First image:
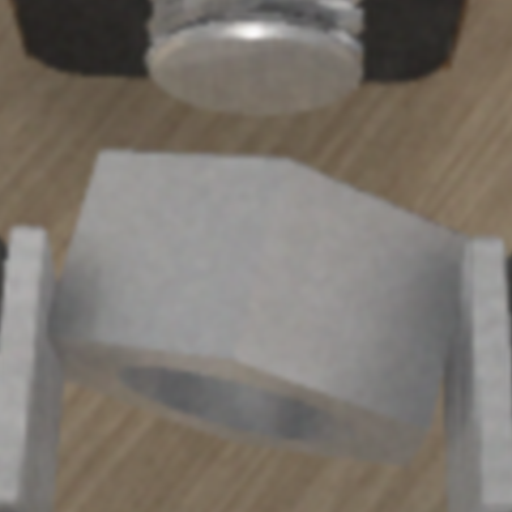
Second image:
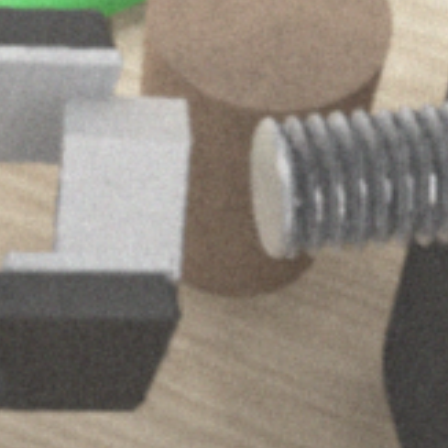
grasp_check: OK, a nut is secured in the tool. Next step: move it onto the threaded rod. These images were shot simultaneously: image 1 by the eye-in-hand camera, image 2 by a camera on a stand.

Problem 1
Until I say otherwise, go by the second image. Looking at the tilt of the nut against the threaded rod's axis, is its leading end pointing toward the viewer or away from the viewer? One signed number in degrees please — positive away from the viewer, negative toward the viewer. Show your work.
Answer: If it were straight, the nut would be seen about 78° from end-on
It's seen about 87° from end-on
Its rear end leans 87 - 78 = 9° away from the viewer, so its leading end points toward the viewer
Answer: -9

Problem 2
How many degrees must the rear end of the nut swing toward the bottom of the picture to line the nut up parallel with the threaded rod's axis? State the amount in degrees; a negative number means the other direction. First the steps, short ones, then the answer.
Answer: Leading end at [177, 231]
10 mm back along its center line: [88, 224]
If it were straight, that would be at [89, 240]
The difference has a component of 15.5 px toward the top of the picture
At about 9.04 px/mm, that's 15.5 / 9.04 = 1.7 mm
Its rear end leans asin(1.7 / 10) = 10° that way, so its leading end points toward the bottom of the picture
Answer: 10
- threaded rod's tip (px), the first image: [255, 77]
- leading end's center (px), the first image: [283, 225]
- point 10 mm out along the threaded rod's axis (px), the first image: [251, 209]
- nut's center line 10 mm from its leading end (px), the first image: [248, 357]
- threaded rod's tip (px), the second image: [266, 189]
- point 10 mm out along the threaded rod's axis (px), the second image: [178, 198]
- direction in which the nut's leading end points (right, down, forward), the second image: [1.00, 0.08, -0.04]
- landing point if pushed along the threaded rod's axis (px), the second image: [267, 222]
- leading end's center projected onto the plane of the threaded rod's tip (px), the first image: [286, 93]

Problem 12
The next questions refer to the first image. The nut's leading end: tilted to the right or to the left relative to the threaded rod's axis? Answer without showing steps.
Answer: right
